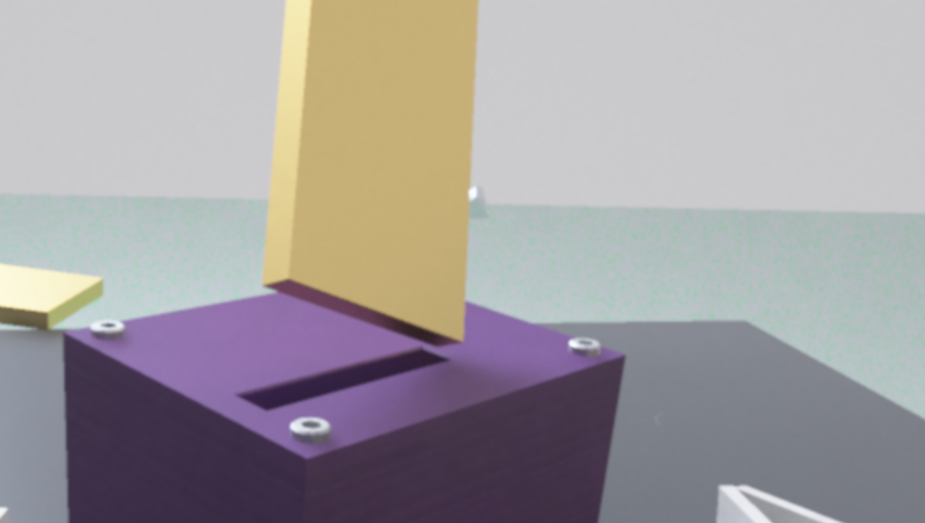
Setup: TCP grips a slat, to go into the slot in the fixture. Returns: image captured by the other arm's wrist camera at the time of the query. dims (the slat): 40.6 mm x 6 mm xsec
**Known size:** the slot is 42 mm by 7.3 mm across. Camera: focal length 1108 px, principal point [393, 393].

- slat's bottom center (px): [369, 316]
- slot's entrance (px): [352, 375]
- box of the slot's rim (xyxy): [236, 346, 453, 409]
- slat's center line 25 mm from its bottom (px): [378, 172]
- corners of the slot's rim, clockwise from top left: [236, 394], [422, 346], [453, 358], [266, 409]
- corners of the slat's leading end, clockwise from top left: [261, 286], [288, 279], [463, 343], [437, 347]
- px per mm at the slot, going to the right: 6.1
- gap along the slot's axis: 10 mm
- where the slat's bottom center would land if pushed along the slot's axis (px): [365, 374]
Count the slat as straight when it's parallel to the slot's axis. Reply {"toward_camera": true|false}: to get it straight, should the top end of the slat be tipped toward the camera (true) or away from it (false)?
{"toward_camera": true}
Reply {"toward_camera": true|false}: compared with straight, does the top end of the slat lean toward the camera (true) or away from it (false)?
{"toward_camera": false}
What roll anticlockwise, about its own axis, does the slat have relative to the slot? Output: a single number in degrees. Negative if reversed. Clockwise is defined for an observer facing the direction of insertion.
-1
